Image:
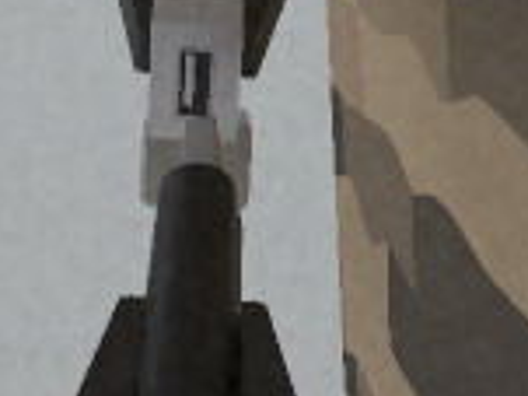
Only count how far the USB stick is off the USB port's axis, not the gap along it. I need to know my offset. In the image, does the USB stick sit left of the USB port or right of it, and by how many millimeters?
Right of it, 2 mm
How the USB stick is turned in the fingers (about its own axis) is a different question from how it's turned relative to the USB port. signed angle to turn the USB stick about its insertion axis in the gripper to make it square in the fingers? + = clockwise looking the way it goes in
+11°
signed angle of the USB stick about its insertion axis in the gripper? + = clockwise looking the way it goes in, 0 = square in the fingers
-11°
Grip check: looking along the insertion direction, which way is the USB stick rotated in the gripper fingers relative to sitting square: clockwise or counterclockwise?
Counterclockwise
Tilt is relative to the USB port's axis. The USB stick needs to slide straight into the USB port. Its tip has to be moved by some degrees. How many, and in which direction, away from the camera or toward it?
2 degrees, away from the camera.
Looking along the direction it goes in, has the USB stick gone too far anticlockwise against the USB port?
Yes
